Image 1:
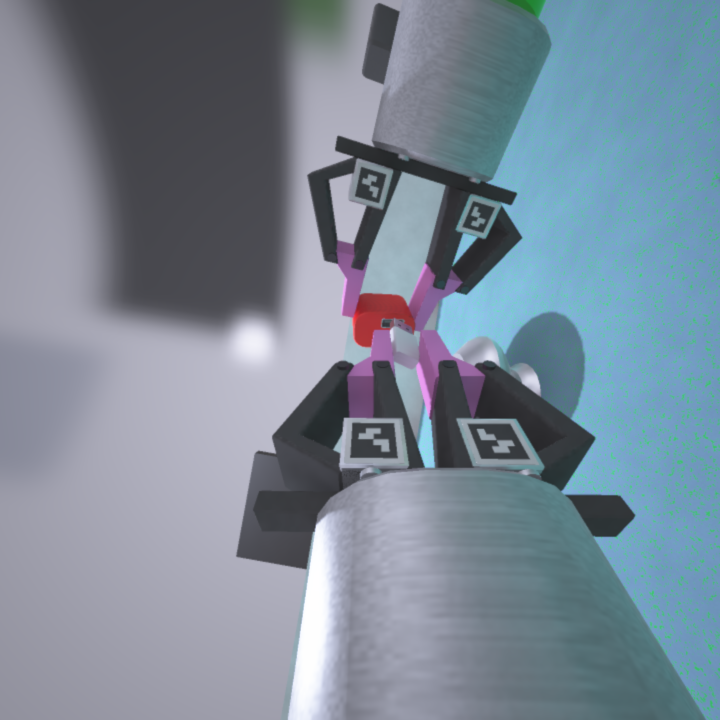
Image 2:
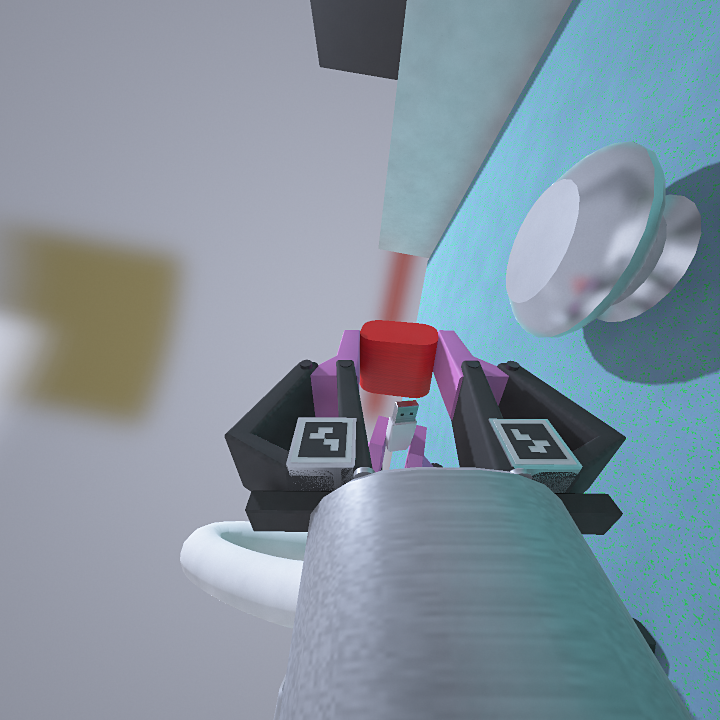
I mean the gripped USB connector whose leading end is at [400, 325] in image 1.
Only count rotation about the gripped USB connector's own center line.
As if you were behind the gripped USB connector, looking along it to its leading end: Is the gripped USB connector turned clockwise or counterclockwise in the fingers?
Clockwise
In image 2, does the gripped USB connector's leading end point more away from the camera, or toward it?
Toward
